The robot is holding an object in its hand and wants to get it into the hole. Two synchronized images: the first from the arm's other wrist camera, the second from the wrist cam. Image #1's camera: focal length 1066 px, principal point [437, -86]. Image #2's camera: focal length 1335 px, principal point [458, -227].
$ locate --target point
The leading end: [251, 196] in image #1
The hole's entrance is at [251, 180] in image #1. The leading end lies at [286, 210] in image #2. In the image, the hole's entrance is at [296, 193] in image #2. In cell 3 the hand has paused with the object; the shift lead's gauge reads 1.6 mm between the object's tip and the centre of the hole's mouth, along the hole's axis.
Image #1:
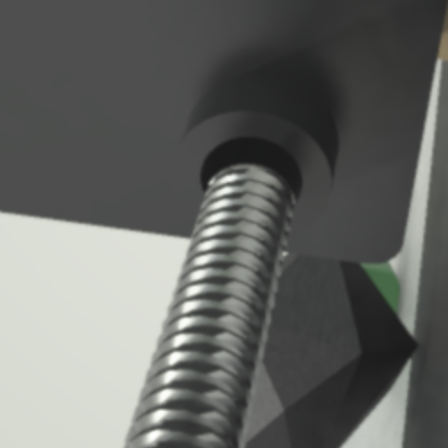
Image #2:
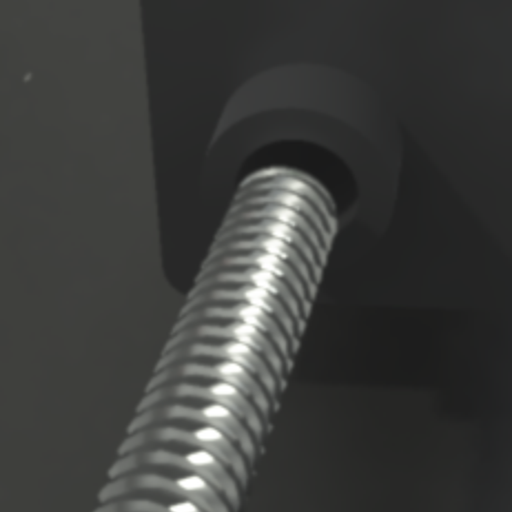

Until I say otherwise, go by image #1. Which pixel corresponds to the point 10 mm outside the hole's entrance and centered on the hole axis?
[229, 254]
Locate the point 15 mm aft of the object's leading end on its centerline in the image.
[215, 328]
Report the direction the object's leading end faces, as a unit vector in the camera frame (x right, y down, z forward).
[0.02, -0.43, 0.90]
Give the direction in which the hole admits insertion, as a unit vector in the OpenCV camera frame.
[0.01, -0.37, 0.93]
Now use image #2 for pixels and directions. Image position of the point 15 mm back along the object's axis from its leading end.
[227, 360]
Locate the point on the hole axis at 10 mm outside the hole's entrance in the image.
[271, 285]
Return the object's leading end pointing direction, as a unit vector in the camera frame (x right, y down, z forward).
[0.12, -0.32, 0.94]
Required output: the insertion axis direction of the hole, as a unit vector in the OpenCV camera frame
[0.06, -0.31, 0.95]
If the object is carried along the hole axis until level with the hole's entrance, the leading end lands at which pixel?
[290, 196]
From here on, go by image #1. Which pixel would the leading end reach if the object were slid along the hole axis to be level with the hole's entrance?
[254, 185]
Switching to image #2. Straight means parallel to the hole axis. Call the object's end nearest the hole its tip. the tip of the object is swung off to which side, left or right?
right
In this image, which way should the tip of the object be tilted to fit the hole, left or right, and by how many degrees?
Left, 4 degrees
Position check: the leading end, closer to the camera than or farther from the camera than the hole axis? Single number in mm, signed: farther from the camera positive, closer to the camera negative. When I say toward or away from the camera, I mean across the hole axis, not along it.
0.4
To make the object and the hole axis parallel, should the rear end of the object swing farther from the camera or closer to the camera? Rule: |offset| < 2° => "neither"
neither
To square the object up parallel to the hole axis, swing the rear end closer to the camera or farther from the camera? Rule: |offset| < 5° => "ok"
ok
